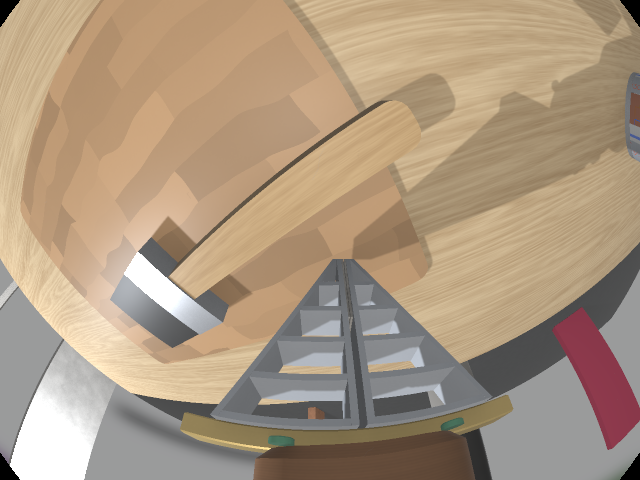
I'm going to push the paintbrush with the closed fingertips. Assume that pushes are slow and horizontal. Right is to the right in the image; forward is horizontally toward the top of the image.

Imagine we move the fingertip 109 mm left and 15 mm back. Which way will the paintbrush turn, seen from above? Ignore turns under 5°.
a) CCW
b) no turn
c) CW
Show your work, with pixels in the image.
The push goes from (342, 269) to (149, 284).
In the image, it goes mostly left.
The center of mass is at (187, 279).
The push's line passes through the center of mass.
Pushing left, through the center of mass, slides it with almost no turn.
Answer: b

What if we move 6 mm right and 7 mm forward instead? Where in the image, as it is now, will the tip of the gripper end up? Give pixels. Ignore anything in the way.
(357, 256)
